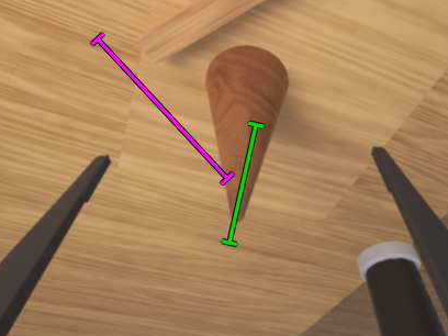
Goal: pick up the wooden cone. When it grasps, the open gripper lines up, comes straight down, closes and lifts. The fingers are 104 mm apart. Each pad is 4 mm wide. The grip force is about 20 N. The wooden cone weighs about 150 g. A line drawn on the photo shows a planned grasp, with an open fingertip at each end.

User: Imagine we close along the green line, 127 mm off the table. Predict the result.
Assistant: It's held firmly, and lifts cleanly.
